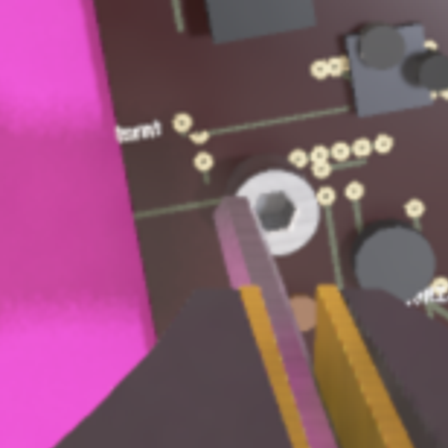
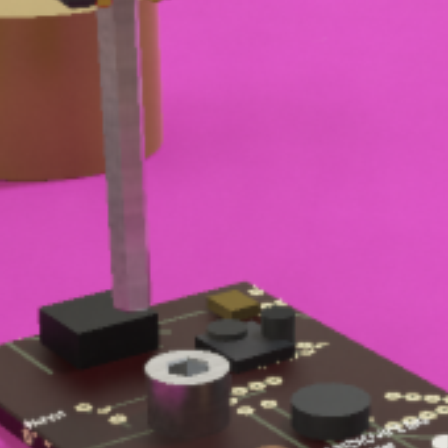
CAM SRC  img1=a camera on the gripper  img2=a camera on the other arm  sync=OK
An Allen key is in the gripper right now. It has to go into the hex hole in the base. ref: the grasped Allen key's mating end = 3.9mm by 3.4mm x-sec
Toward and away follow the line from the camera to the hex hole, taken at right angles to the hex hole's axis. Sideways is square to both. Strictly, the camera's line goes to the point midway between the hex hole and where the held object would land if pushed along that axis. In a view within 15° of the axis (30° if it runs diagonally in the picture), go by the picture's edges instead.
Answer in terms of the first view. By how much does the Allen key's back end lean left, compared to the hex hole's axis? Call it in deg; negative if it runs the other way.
0
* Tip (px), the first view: (235, 213)
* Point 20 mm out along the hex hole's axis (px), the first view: (312, 303)
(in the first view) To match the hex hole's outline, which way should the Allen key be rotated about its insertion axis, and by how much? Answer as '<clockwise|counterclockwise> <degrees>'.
counterclockwise 10
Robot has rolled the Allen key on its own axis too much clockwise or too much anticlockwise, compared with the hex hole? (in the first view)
clockwise
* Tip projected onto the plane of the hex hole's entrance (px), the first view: (227, 190)
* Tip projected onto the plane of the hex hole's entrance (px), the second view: (135, 366)
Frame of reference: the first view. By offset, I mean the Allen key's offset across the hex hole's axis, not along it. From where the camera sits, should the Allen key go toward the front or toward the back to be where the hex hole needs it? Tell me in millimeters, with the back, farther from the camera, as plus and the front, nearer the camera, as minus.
+3.7 mm
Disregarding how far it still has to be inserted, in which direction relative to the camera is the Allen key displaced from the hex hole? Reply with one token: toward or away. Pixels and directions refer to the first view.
toward
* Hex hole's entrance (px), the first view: (275, 213)
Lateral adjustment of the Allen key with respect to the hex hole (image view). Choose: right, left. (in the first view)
Right
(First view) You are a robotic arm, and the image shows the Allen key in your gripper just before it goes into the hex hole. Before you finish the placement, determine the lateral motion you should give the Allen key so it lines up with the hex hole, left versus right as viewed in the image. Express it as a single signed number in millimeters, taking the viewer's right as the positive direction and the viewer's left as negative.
+3.5 mm
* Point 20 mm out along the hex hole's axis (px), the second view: (180, 167)
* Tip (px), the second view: (132, 305)
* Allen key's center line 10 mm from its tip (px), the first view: (248, 256)
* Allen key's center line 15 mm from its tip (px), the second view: (124, 153)
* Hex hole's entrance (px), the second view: (187, 367)
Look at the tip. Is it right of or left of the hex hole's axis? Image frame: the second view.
Left
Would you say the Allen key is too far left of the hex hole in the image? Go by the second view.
Yes
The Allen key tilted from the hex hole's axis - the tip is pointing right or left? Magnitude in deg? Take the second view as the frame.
0°
